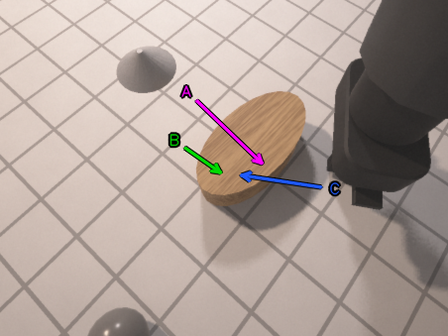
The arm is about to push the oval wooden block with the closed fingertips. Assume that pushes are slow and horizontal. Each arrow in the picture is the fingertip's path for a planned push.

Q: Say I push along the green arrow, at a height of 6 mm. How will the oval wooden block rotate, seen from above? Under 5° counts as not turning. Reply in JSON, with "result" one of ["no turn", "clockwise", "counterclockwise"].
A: {"result": "counterclockwise"}
